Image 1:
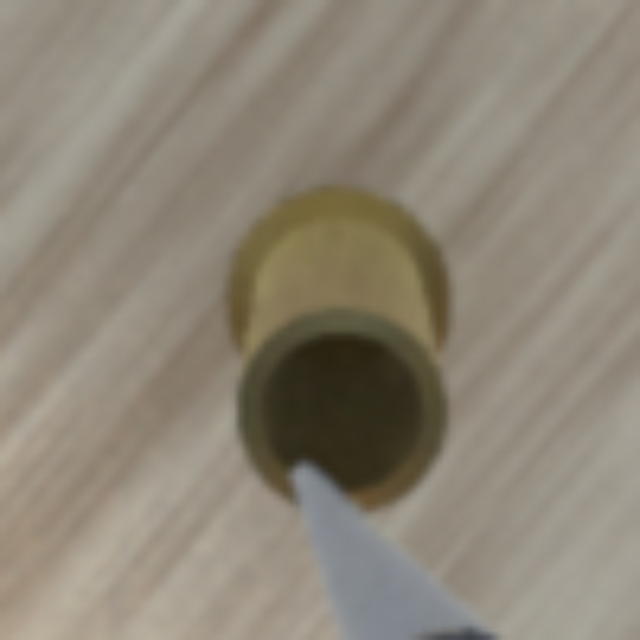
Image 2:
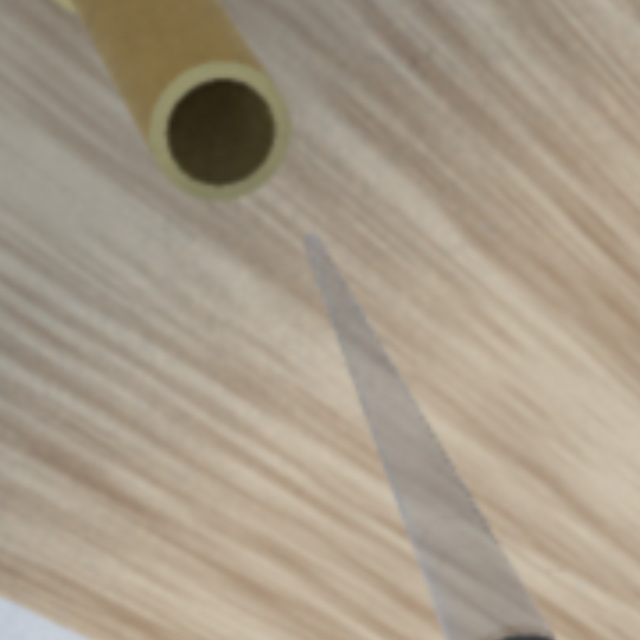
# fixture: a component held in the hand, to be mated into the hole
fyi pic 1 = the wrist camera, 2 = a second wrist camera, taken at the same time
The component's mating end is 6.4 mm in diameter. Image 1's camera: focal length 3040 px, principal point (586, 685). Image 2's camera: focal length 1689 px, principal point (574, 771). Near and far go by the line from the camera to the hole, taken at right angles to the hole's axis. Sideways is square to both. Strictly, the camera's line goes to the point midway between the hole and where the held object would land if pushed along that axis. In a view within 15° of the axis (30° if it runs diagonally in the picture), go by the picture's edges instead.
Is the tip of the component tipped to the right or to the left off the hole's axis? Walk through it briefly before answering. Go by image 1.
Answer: Tip at (305, 476)
20 mm back along its center line: (361, 567)
If it were straight, that would be at (301, 566)
The difference has a component of 60.0 px to the right
At about 23.04 px/mm, that's 60.0 / 23.04 = 2.6 mm
Its tail end leans asin(2.6 / 20) = 7° that way, so its tip points to the left
Answer: Left

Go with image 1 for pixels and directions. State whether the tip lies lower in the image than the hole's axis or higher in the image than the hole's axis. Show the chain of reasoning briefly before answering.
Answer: Tip at (305, 476), hole at (342, 412)
Gap along the axis ≈ 22.5 mm
Pushed straight in, it lands at (308, 399)
Its miss has a component of 13.9 px toward the top of the picture
Scale that way ≈ 17.36 px/mm
Offset = 13.9 / 17.36 = 0.8 mm
Answer: Higher
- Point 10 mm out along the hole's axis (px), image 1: (343, 445)
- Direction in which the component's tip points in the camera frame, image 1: [-0.21, -0.26, 0.94]
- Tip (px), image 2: (310, 240)
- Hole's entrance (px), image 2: (221, 133)
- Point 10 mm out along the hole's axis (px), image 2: (254, 188)
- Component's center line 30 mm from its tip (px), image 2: (439, 512)
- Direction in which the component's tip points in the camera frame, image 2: [-0.36, -0.77, 0.53]
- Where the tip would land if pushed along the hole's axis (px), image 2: (231, 110)
